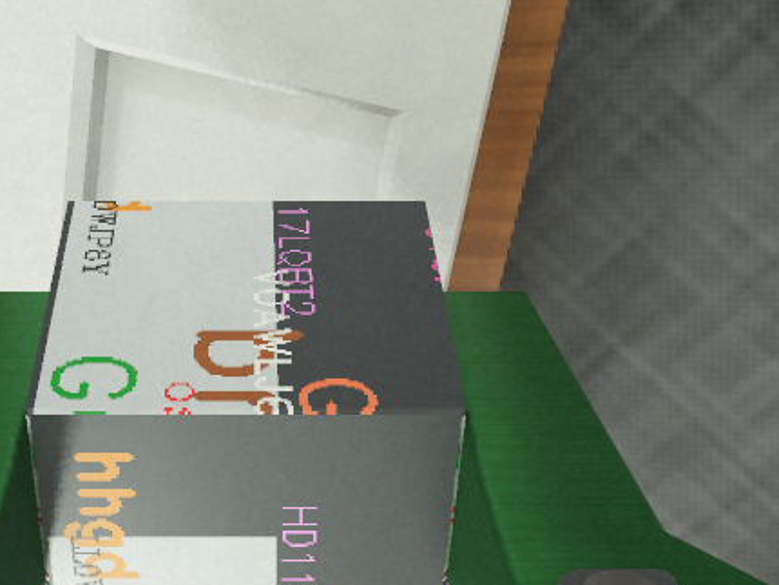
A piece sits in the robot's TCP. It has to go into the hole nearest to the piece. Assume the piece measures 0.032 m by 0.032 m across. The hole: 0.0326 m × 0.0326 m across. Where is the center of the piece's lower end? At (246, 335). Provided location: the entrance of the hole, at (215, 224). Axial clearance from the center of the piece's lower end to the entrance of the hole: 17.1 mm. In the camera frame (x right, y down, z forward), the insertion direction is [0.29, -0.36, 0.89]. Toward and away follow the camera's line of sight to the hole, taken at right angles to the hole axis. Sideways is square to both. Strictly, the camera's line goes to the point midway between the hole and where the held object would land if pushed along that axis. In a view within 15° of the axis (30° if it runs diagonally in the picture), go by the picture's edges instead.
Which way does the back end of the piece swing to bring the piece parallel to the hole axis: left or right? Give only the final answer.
Left
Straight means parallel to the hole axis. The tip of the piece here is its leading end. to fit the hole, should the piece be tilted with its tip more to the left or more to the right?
right
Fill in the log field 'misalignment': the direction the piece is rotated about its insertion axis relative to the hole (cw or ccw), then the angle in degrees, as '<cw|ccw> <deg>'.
ccw 6.3
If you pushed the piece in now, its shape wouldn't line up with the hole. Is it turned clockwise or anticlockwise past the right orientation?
It's turned anticlockwise past it.
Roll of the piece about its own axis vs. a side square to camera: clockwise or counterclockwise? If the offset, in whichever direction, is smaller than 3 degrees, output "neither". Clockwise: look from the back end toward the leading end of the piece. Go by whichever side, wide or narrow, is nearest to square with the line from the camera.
neither
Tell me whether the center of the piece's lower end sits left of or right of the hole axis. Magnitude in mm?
Right, 9.0 mm
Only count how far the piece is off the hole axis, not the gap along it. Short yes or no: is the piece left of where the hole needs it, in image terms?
No
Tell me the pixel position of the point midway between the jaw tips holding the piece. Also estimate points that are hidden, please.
(246, 375)
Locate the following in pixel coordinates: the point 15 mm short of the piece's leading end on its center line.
(246, 449)
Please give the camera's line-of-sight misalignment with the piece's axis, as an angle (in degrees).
40.4 degrees
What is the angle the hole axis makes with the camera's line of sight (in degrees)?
31.5 degrees
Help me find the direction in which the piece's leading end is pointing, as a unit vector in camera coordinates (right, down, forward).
[0.00, -0.53, 0.85]
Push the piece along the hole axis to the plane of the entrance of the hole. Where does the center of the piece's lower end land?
(293, 257)
